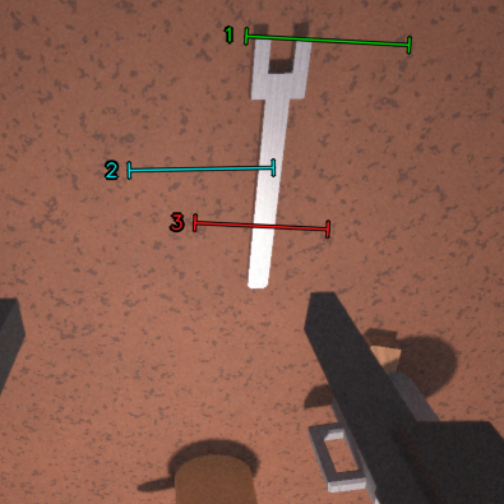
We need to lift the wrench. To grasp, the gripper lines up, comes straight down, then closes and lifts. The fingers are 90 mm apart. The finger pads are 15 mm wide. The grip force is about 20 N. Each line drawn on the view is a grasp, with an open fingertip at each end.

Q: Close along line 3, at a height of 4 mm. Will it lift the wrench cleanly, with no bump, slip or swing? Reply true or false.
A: true
